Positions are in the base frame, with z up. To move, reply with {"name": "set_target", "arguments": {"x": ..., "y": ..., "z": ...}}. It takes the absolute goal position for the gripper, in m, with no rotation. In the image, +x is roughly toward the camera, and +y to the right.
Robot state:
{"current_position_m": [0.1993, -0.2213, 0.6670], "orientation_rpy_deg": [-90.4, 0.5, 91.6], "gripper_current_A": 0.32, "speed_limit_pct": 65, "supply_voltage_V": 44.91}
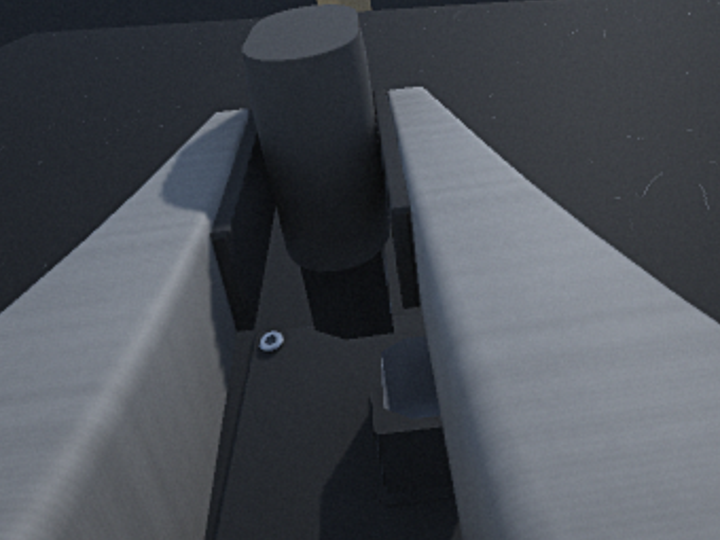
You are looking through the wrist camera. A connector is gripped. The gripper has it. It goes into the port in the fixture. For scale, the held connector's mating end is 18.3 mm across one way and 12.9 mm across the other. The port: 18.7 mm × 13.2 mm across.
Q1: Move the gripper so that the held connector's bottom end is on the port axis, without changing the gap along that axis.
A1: {"name": "set_target", "arguments": {"x": 0.1933, "y": -0.2126, "z": 0.6670}}
